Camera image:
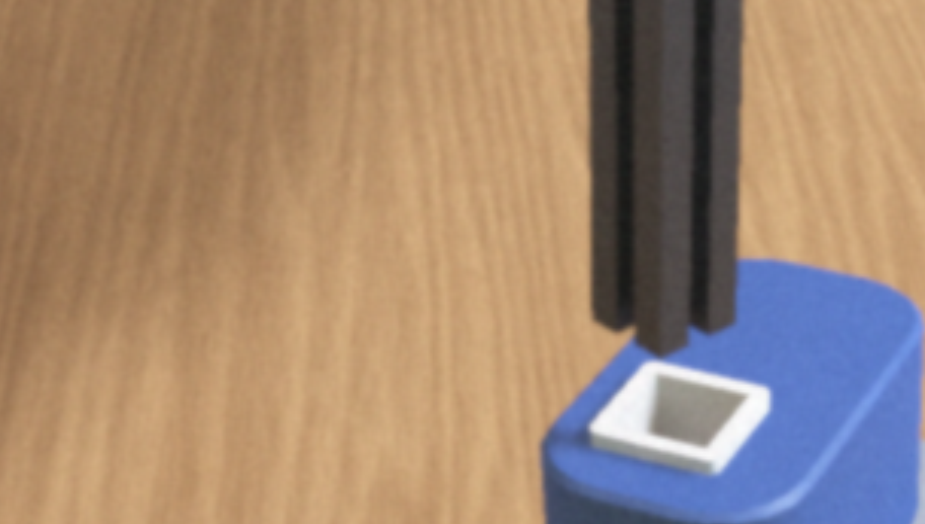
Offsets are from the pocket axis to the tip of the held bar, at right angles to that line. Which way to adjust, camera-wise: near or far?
Far.
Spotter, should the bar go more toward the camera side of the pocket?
No
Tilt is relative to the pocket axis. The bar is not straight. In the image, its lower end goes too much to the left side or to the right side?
left
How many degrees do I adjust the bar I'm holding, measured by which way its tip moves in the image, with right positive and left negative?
2°
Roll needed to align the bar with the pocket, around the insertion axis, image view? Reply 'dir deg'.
ccw 22
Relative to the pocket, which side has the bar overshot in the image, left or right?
Left
